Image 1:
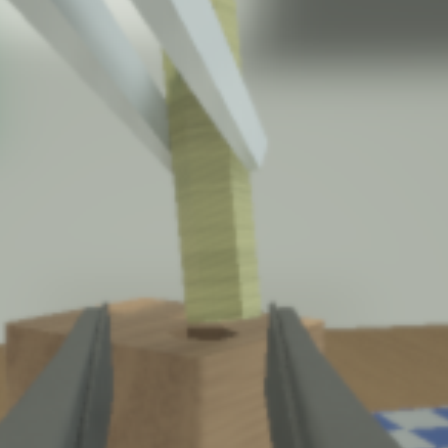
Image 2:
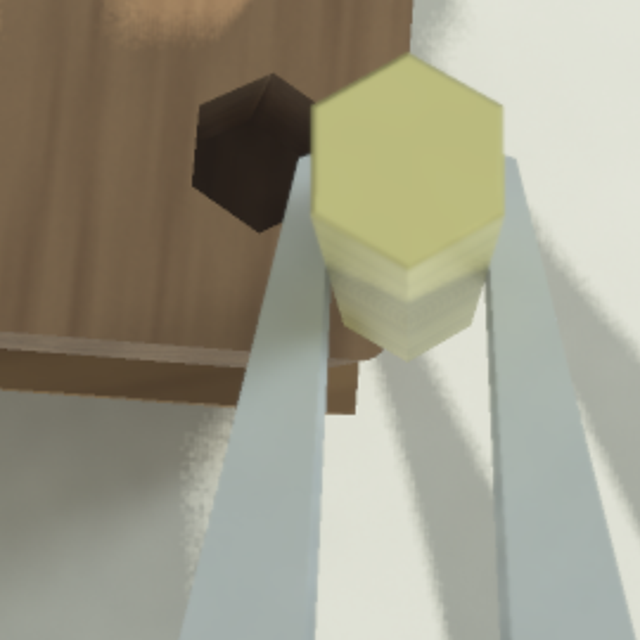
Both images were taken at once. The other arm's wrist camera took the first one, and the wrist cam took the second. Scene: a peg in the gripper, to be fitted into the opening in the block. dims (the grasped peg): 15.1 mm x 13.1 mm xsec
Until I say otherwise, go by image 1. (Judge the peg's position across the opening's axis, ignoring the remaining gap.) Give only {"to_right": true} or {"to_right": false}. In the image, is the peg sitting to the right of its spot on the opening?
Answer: {"to_right": true}
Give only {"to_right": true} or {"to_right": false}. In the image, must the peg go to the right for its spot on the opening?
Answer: {"to_right": false}
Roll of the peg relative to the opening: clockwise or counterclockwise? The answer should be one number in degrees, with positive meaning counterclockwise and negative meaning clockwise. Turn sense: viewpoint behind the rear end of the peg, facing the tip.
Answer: 4
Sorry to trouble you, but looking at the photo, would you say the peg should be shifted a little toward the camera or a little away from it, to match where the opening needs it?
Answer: away
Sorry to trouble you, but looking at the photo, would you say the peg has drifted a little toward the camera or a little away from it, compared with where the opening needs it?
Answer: toward
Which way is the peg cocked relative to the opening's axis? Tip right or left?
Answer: Right
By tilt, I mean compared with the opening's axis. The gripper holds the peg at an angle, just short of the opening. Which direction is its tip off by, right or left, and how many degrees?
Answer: Right, 6 degrees
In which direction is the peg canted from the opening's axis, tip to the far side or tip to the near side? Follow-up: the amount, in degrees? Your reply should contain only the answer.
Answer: Near side, 8°
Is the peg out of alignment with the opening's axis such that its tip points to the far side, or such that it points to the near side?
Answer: Near side
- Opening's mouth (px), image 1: (202, 333)
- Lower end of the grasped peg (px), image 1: (224, 319)
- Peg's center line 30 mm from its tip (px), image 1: (210, 167)
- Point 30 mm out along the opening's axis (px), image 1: (204, 198)
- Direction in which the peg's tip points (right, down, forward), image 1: [0.09, 0.99, 0.10]
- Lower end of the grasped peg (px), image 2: (407, 289)
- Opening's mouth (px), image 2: (266, 152)
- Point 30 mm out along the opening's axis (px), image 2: (294, 106)
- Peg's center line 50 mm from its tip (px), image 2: (407, 204)
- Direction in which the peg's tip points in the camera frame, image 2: [0.00, 0.23, 0.97]
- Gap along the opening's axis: 6.8 mm
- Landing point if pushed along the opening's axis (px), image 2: (397, 293)
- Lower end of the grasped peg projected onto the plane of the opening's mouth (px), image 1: (223, 352)
